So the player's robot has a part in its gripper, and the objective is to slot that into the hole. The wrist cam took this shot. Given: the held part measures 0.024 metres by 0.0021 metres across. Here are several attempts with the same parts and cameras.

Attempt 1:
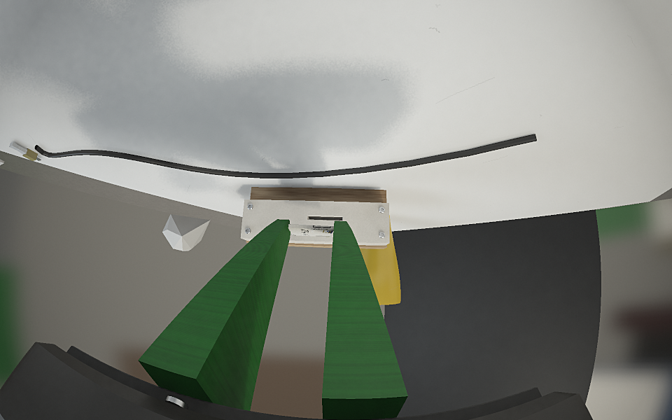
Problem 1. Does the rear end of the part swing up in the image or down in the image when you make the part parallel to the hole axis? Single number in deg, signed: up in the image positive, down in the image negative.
1.4
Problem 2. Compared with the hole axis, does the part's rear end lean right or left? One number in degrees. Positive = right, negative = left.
5.7

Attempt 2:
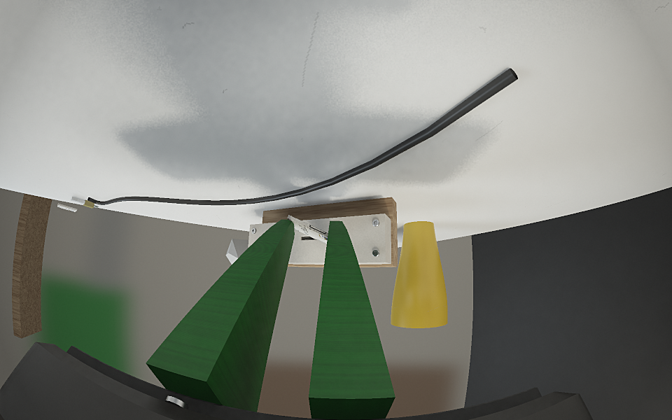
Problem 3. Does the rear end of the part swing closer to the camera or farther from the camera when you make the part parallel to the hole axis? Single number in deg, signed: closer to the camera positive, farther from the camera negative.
-23.5
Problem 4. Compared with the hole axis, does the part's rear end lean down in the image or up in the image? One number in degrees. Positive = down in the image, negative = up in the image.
-7.8

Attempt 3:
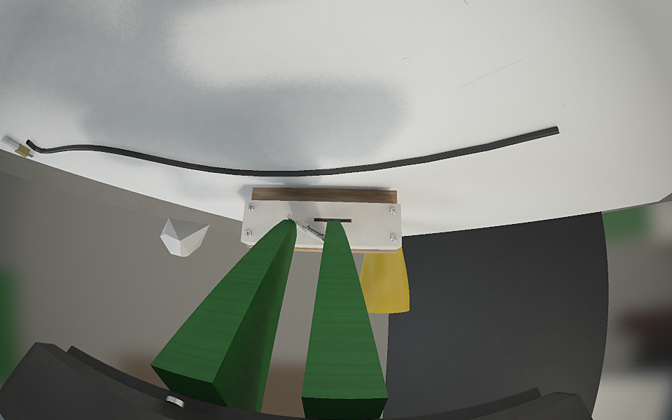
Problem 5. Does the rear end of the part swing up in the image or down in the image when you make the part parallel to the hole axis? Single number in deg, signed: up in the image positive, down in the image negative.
0.4
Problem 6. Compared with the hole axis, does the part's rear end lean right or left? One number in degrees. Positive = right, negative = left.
-1.2
